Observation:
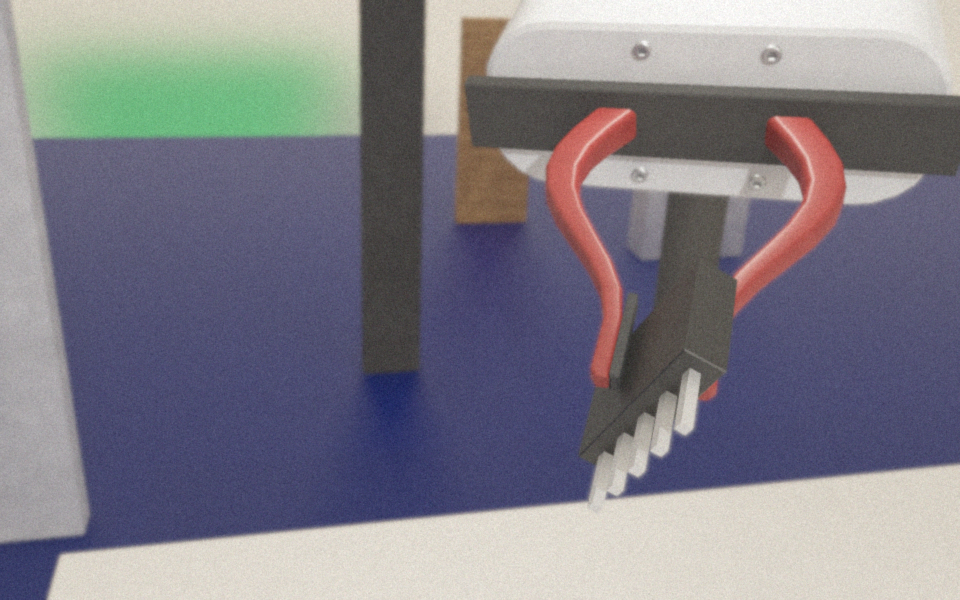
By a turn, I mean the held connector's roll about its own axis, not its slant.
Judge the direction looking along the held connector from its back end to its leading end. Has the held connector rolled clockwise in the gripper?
no
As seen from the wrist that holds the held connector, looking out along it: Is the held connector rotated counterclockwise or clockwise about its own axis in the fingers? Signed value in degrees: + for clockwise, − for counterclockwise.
-30
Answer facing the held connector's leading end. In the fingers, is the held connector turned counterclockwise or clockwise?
clockwise
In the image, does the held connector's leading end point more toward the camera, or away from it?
toward
